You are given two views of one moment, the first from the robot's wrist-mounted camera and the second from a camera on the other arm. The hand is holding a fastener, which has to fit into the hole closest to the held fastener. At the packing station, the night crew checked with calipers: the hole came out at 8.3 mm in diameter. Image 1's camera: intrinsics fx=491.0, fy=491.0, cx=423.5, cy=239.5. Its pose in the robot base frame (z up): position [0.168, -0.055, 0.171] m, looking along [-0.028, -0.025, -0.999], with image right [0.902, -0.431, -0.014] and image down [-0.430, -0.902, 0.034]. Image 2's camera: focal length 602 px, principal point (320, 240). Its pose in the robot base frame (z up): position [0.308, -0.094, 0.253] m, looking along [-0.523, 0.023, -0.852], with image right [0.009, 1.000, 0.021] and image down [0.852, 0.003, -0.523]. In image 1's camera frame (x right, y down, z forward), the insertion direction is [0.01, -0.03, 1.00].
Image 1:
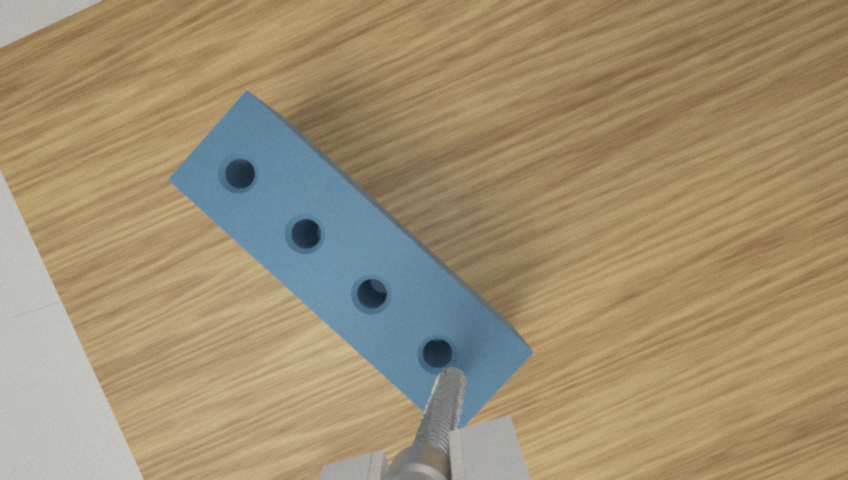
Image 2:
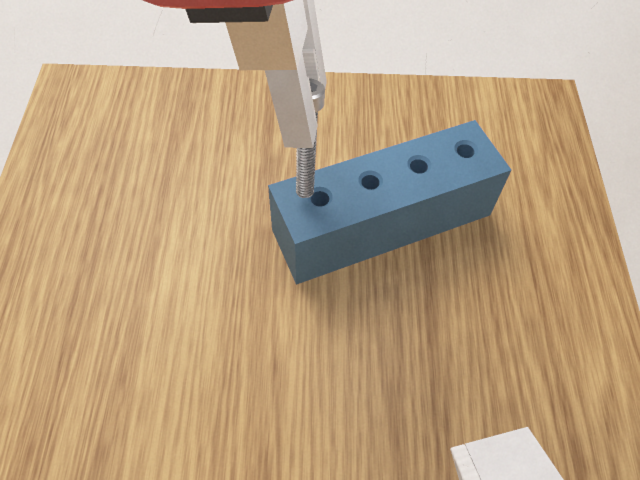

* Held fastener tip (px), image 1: (452, 380)
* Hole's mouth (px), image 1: (437, 354)
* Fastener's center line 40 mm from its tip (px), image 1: (429, 458)
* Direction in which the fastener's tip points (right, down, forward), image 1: [0.16, -0.08, 0.98]
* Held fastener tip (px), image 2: (304, 192)
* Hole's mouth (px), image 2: (320, 196)
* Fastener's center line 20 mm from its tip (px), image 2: (306, 157)
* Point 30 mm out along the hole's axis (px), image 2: (321, 152)
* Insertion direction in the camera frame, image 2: [-0.02, 0.52, 0.85]
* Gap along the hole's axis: 5.0 mm
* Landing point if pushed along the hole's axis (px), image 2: (304, 198)
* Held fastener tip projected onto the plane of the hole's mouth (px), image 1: (451, 374)

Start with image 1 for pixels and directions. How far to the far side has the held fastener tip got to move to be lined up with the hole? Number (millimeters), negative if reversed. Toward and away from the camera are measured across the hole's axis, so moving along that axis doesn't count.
-5.9

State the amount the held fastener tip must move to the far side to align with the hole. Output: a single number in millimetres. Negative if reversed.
-5.9

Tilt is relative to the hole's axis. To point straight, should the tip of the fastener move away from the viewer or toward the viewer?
away

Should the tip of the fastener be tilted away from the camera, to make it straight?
Yes

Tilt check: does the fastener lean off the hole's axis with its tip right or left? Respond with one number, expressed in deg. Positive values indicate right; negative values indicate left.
9

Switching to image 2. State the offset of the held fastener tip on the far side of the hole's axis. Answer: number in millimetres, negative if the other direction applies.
-1.2

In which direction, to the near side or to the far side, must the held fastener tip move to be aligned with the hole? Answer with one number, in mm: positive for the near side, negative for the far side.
-1.2

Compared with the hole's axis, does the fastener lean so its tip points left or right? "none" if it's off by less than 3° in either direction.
none
